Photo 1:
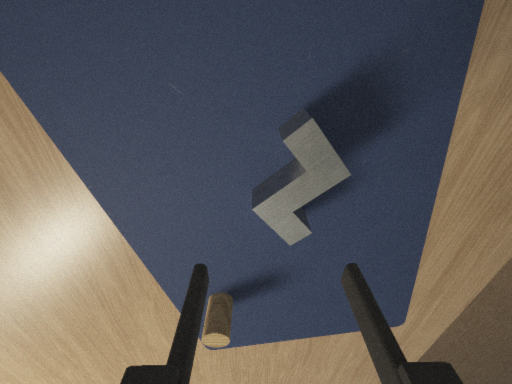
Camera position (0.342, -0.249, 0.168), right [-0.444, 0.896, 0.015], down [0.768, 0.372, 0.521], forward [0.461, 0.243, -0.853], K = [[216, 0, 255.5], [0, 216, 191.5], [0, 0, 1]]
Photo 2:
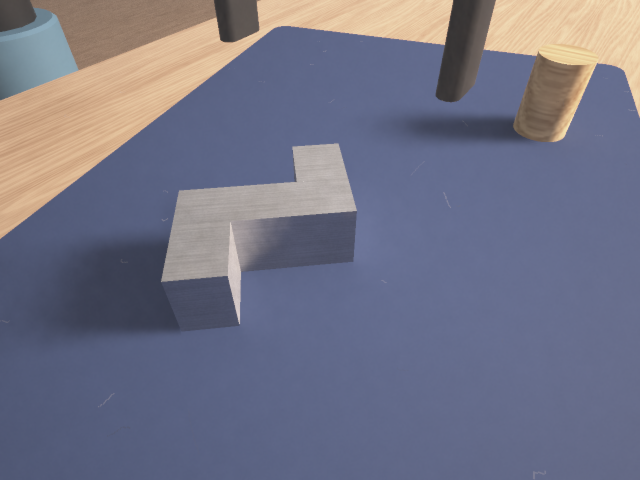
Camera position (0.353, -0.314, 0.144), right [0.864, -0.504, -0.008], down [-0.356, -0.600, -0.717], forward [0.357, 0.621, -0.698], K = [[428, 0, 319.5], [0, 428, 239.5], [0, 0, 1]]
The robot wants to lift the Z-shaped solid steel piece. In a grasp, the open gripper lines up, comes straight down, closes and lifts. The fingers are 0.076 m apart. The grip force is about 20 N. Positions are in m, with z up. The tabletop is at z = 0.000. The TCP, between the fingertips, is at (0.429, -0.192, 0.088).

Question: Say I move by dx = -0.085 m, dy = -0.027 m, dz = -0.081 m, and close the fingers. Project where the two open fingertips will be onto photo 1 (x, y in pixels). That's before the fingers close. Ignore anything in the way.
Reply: (234, 84) and (346, 86)

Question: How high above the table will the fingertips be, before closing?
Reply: 0.007 m

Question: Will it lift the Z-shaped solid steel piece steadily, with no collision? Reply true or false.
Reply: false

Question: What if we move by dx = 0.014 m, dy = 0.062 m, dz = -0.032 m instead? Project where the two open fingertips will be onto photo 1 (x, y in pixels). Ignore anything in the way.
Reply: (284, 272) and (379, 271)

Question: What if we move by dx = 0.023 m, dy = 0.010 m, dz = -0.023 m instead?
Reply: (215, 269) and (321, 269)

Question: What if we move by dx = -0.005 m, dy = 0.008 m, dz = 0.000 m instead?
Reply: (225, 272) and (359, 271)

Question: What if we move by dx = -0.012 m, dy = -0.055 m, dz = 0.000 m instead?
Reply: (106, 226) and (266, 226)
